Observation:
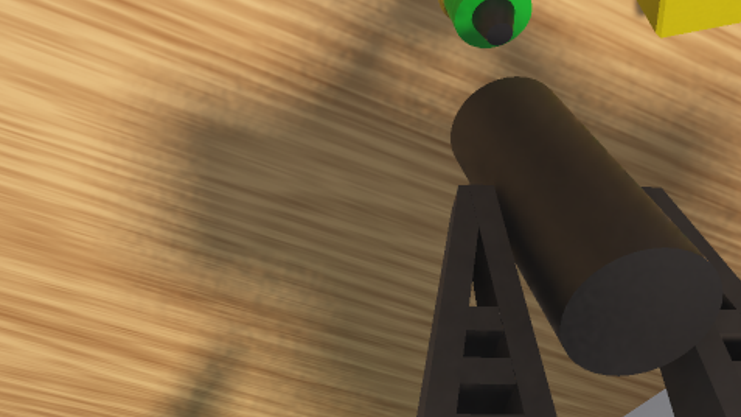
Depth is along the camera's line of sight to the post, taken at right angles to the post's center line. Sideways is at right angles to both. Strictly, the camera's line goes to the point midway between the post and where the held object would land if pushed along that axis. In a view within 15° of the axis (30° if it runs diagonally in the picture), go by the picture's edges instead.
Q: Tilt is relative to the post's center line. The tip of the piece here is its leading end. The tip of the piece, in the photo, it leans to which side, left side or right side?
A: left
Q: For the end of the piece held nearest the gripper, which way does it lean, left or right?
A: right
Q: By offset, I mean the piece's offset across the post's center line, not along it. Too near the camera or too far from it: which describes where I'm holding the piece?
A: Too far from it.
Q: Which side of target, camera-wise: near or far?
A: Far.
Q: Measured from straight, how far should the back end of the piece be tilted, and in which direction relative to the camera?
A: 12°, away from the camera
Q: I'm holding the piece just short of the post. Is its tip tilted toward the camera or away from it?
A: Away from the camera.
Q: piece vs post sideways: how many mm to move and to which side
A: 3.6 mm, right
